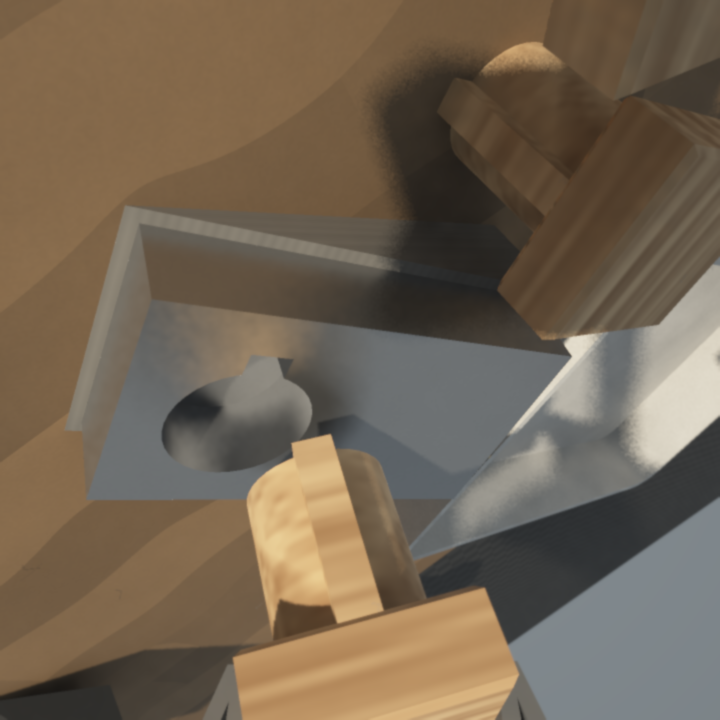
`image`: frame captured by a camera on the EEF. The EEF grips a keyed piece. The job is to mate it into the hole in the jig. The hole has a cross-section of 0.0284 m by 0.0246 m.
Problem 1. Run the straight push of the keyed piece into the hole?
Not yet. Swing the keyed piece's rear end 2° nearer to the camera, pivoting on its tip. Turn it 26° clockwise, as seen from its rear end. Shift the keyed piece 9.5 mm to the left and 12.8 mm nearer to the camera. Then guide it straight in.
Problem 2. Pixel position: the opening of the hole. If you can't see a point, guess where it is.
(239, 426)
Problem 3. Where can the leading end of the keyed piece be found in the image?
(316, 489)
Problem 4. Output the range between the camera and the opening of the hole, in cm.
11.8 cm
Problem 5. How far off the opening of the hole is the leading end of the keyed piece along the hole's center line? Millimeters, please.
7.8 mm
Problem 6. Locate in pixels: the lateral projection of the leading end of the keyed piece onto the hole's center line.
(248, 464)
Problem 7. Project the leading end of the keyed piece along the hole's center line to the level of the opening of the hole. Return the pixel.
(304, 453)
